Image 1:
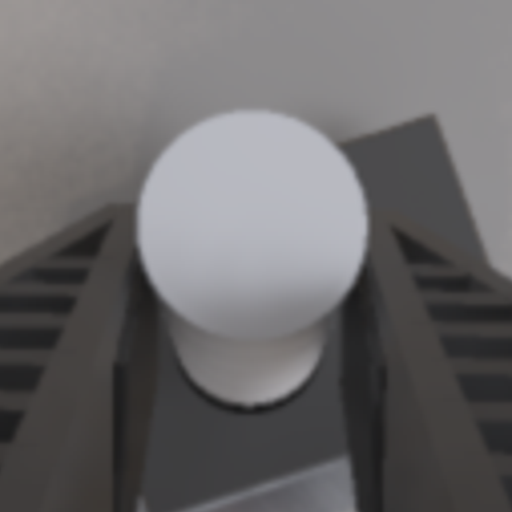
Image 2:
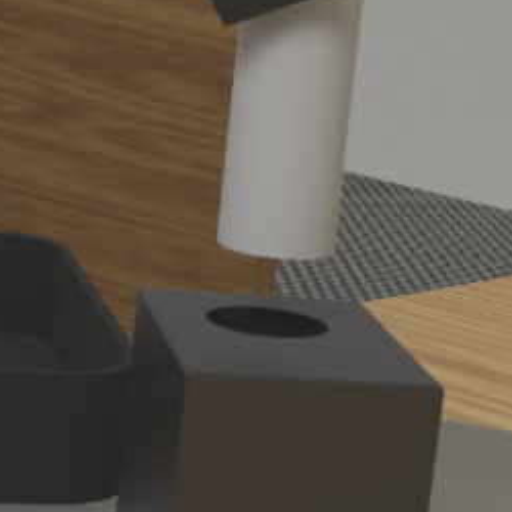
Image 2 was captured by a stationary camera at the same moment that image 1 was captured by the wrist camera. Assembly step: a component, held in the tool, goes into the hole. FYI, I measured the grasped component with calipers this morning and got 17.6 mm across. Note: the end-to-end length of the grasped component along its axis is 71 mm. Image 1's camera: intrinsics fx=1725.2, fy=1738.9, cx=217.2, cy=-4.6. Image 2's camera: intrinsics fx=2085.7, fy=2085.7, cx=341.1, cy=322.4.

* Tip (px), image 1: [248, 325]
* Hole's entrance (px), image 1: [248, 335]
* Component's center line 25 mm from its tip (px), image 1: [249, 298]
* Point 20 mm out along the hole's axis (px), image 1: [248, 316]
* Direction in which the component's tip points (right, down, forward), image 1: [0.01, 0.29, 0.96]
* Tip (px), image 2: [275, 246]
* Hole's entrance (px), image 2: [267, 321]
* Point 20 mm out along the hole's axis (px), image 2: [282, 191]
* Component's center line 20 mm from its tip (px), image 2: [290, 113]
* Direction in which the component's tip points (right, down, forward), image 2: [-0.12, 0.97, 0.23]
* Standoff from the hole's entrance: 11.7 mm
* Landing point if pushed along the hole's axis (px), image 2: [266, 321]
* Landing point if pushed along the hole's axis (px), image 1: [248, 336]
